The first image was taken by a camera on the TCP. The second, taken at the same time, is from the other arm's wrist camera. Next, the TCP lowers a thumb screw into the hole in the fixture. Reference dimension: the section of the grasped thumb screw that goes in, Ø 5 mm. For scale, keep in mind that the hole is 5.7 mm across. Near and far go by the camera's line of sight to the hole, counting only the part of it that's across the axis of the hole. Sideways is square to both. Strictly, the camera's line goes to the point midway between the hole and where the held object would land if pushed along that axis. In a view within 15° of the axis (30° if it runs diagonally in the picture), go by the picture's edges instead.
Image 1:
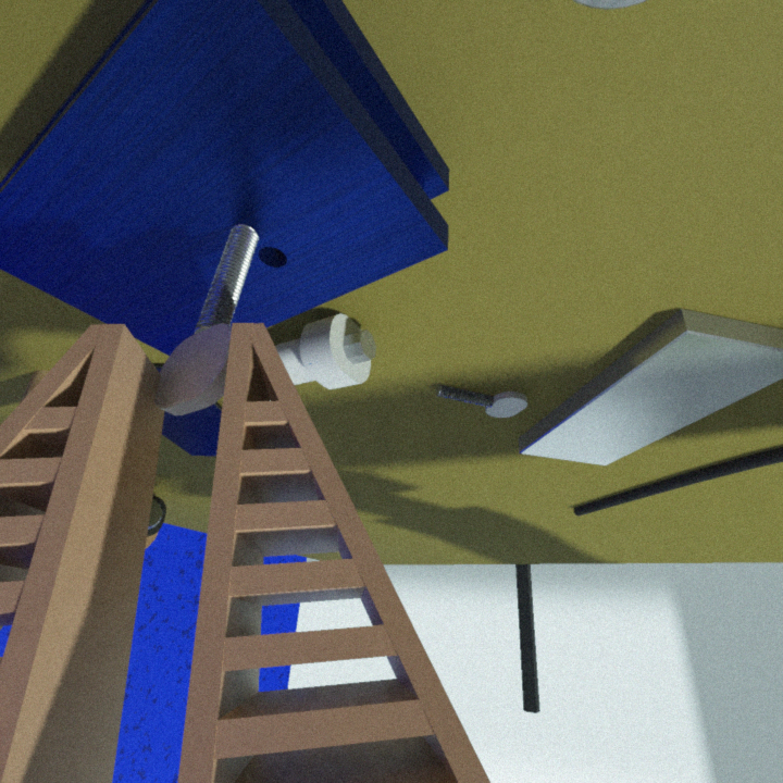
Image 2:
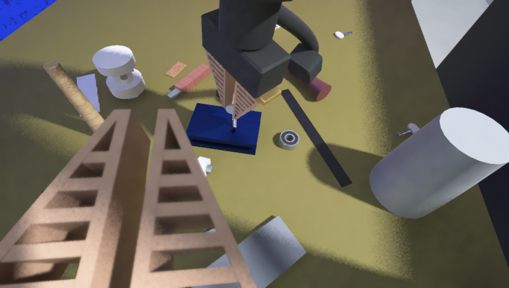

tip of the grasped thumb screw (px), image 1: [245, 233]
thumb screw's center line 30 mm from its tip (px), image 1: [198, 369]
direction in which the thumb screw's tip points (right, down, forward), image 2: [-0.05, 0.58, 0.81]
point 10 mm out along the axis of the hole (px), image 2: [233, 125]
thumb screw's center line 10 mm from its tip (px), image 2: [234, 120]
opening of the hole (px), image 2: [233, 130]
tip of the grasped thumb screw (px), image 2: [234, 126]
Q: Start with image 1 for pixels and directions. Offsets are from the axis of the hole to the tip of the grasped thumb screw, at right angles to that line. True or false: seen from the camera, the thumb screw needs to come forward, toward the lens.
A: False
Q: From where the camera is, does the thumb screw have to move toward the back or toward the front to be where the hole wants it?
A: back
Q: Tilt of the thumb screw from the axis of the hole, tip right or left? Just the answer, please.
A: right
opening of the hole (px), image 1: [272, 257]
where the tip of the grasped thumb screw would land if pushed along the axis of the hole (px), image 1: [245, 232]
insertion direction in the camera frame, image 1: [0.07, -0.88, 0.46]
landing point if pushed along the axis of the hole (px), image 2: [234, 126]
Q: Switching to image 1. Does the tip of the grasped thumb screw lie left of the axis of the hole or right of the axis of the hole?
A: left
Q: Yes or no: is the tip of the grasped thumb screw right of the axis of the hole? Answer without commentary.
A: no
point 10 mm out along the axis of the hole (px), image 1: [262, 296]
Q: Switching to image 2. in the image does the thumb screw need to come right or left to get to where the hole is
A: left
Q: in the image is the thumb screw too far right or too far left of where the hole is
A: too far right
